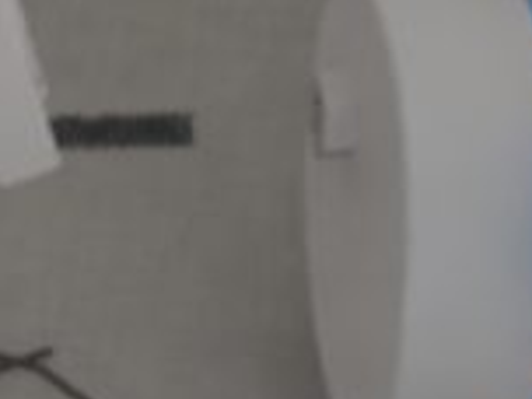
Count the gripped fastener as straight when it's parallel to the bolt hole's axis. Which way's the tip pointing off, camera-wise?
Toward the camera.
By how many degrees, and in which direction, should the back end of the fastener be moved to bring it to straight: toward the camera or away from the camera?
16°, toward the camera
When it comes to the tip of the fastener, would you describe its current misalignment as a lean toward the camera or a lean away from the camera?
Toward
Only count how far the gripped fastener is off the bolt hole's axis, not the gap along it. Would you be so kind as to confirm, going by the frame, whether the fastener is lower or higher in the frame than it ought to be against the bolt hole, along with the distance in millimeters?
Lower, 1 mm
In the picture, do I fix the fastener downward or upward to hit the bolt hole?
Fix it upward in the picture.
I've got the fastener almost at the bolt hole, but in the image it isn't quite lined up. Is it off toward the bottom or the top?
bottom
